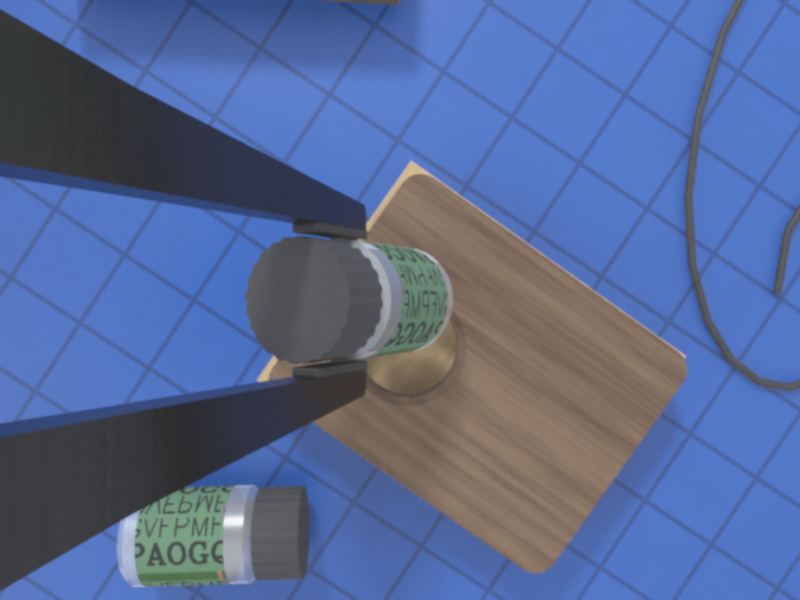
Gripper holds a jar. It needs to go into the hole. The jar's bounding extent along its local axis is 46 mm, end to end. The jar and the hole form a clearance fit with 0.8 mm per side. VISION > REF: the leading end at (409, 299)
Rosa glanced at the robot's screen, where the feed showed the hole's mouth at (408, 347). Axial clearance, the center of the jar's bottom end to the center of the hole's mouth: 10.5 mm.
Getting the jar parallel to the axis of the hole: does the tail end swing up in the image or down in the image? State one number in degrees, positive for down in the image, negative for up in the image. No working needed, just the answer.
1

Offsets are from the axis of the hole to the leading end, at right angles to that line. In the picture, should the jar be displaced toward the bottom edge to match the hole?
Yes

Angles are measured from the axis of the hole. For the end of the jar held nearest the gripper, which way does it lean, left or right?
left

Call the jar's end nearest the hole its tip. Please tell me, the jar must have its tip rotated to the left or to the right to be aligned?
To the left.

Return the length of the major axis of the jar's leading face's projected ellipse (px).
86 px

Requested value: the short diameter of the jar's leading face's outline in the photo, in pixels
76 px

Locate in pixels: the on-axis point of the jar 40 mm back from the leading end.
(314, 299)

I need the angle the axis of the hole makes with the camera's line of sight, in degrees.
6°

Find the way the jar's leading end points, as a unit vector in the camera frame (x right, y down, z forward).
[0.47, 0.00, 0.88]

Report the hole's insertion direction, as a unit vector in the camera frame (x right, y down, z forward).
[-0.01, -0.02, 1.00]

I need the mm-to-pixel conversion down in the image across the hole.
3.8

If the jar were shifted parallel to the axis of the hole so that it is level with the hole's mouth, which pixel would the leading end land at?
(408, 299)

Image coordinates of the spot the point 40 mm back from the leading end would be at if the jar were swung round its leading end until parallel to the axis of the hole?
(414, 305)
